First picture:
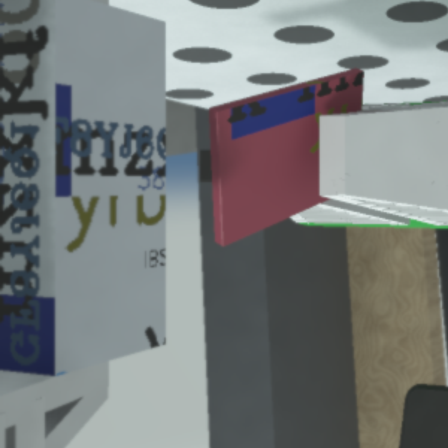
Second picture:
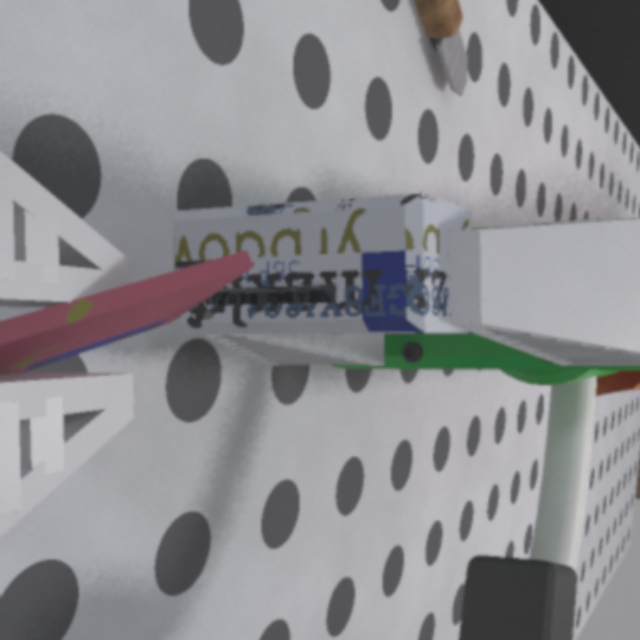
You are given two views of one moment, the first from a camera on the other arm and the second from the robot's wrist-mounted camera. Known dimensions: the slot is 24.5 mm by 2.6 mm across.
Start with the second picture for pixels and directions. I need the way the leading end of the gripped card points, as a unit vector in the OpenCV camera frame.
[0.58, -0.34, 0.74]

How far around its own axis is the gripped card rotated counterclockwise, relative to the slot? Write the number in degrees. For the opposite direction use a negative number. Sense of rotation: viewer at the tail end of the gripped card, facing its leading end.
19

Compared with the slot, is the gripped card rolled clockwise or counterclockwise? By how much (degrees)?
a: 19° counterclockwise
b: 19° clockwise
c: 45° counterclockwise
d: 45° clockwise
a

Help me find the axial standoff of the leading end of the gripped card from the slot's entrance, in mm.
15.6

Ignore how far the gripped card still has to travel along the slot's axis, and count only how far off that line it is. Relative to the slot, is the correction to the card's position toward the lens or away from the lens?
Away from the lens

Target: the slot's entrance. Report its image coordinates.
[261, 295]

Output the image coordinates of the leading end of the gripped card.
[206, 289]

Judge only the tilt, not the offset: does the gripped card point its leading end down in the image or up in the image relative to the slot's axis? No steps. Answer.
up

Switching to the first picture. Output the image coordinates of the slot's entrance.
[142, 153]

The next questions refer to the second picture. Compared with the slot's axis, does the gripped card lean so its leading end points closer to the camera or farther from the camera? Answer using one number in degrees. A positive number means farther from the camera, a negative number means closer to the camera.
-17

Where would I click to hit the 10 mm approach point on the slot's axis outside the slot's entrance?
[213, 292]

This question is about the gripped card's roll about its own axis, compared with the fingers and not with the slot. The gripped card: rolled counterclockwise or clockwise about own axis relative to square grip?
counterclockwise

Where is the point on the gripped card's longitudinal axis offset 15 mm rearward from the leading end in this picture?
[90, 325]

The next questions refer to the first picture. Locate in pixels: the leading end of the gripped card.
[215, 180]

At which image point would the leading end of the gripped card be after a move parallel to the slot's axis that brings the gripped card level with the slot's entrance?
[141, 180]

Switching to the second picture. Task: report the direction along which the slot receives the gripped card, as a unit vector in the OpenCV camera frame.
[0.33, -0.03, 0.94]

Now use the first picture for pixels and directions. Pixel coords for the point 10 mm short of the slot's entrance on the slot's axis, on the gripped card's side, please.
[191, 156]

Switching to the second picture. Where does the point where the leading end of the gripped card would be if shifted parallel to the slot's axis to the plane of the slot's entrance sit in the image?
[282, 294]

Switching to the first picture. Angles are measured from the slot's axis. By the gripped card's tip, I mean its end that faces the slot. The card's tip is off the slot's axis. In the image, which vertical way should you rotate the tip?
Up

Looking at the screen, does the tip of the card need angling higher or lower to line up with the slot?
Higher
